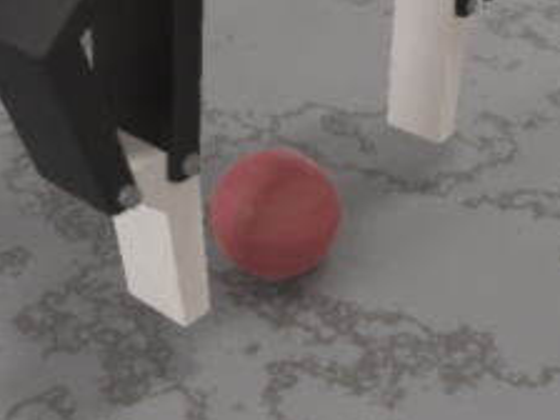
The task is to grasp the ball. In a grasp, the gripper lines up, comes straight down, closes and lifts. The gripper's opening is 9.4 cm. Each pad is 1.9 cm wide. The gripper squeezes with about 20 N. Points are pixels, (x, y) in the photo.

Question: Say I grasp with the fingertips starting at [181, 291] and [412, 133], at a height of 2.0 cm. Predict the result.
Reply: It's held firmly, and lifts cleanly.
